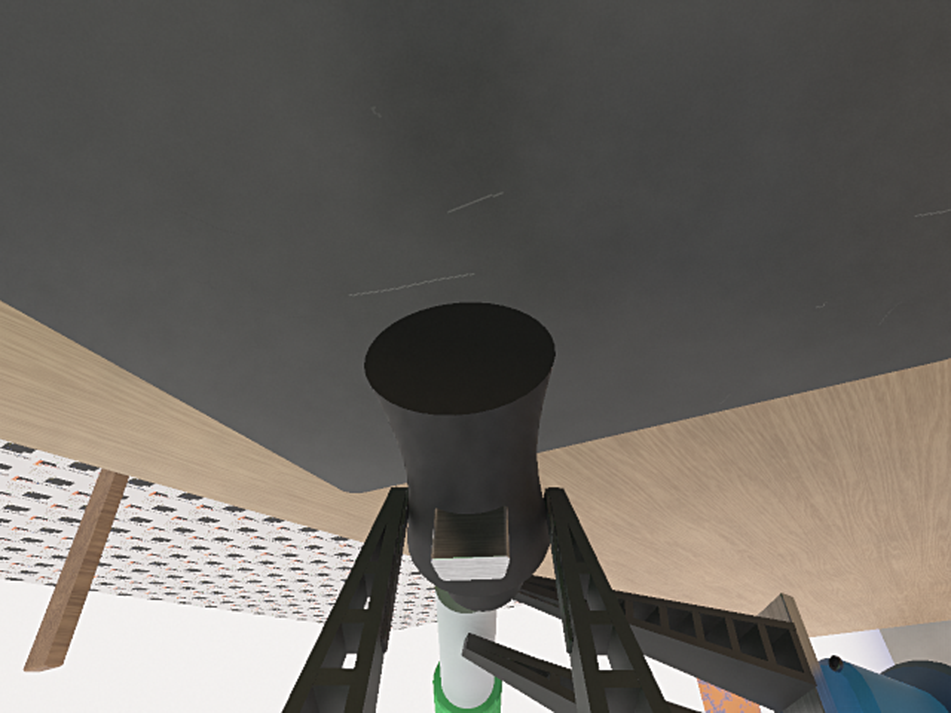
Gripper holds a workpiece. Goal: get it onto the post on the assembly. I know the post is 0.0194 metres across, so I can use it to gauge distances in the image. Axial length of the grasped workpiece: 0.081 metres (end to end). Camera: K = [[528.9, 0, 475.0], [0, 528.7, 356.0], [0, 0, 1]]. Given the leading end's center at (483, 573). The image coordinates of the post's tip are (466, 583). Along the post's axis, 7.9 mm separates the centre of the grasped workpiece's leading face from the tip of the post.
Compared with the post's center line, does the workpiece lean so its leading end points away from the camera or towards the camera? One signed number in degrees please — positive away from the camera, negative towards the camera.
3
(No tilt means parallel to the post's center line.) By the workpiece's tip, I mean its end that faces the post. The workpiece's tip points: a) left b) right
b
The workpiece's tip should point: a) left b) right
a
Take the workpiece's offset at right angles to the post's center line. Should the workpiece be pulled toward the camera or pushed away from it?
pushed
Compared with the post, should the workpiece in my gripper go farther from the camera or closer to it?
It should go farther from the camera.
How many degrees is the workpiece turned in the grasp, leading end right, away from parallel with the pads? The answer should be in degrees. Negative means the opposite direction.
4
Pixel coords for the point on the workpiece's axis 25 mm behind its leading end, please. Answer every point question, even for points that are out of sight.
(477, 520)
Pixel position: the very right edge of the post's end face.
(498, 583)
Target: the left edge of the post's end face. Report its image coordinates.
(434, 583)
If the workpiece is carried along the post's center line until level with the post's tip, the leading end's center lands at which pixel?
(483, 588)
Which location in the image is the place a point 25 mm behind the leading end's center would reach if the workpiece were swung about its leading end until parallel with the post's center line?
(484, 516)
